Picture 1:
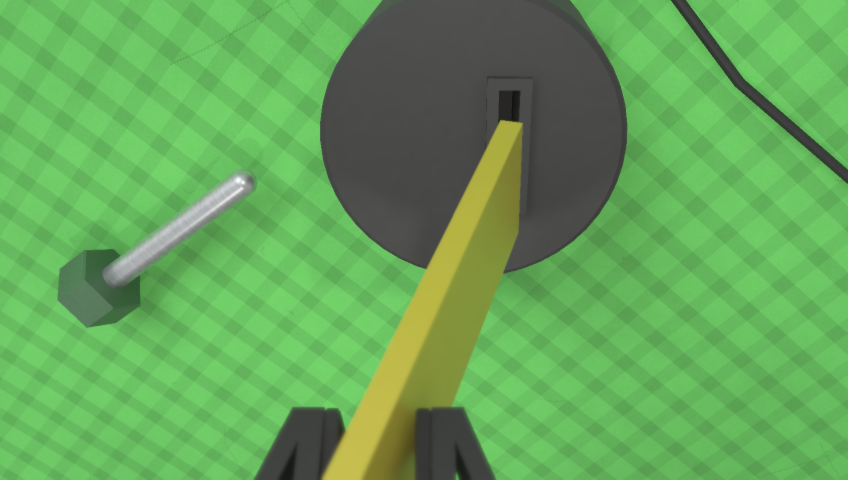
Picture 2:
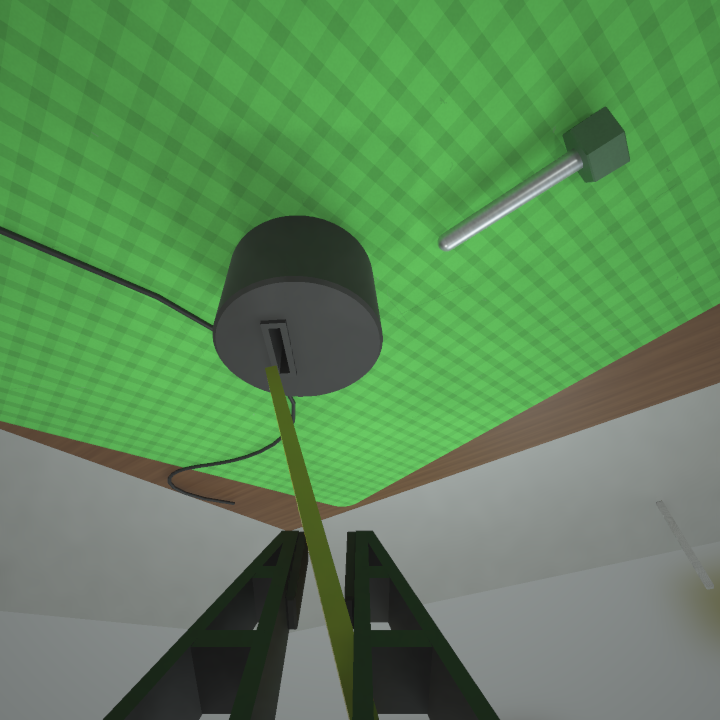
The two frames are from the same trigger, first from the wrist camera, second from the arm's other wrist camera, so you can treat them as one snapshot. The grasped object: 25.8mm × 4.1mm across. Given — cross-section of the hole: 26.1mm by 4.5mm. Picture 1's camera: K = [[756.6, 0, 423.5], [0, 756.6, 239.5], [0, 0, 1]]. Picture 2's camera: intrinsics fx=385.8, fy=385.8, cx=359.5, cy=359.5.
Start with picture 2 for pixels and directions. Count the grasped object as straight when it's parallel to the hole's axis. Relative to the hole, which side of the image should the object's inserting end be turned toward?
Right
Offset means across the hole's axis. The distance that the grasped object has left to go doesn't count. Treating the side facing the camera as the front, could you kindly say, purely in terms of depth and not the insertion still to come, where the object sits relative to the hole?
Behind it
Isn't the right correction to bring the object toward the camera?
Yes
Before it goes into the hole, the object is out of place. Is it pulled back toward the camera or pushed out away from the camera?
Pushed out
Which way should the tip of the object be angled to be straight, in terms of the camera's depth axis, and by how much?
Toward the camera, 16.8°
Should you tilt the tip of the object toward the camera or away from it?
toward
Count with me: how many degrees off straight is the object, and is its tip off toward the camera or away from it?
16.8 degrees, away from the camera.
